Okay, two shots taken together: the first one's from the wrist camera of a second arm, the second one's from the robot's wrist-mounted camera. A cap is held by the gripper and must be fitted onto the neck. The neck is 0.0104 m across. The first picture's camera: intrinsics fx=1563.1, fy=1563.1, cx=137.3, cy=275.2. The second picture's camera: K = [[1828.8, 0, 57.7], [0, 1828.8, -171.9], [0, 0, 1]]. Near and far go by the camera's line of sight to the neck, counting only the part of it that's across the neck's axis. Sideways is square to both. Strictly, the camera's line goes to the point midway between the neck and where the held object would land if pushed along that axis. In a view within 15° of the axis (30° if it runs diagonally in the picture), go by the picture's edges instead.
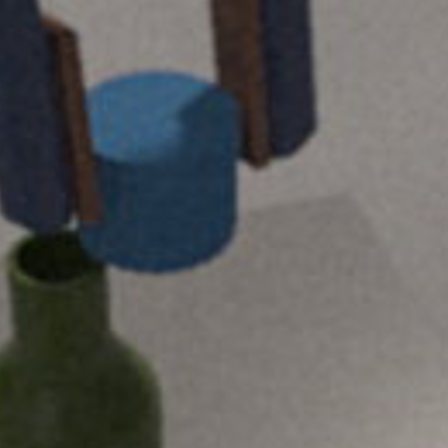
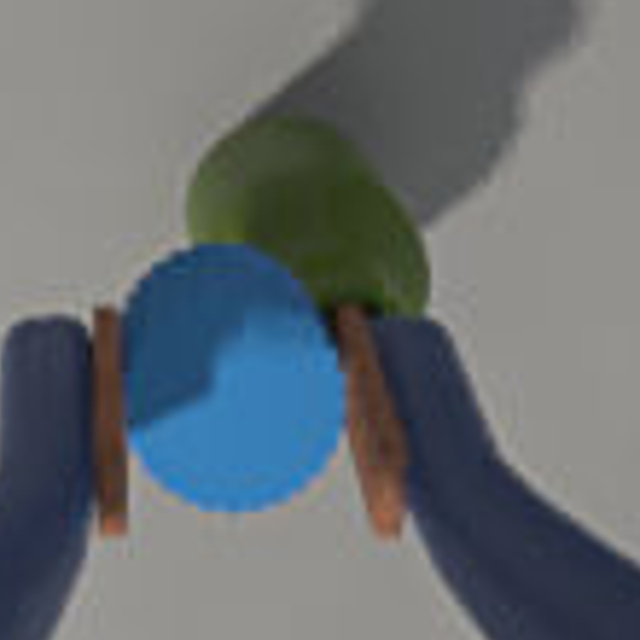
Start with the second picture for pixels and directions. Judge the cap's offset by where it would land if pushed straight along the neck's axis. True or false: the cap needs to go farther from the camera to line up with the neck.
True
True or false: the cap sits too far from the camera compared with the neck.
False
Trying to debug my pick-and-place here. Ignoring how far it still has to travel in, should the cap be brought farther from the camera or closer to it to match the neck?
Farther
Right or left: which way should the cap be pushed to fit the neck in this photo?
It should be pushed to the right.
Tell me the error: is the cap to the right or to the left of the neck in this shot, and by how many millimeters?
To the left, 9.8 millimeters
